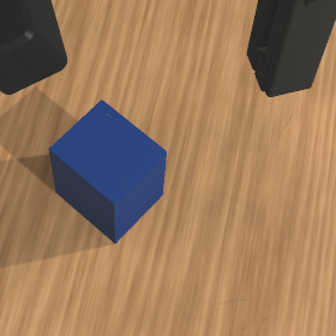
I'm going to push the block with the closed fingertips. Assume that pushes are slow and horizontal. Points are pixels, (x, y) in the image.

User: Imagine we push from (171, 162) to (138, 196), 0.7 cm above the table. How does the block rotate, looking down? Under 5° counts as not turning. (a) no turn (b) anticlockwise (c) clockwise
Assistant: c
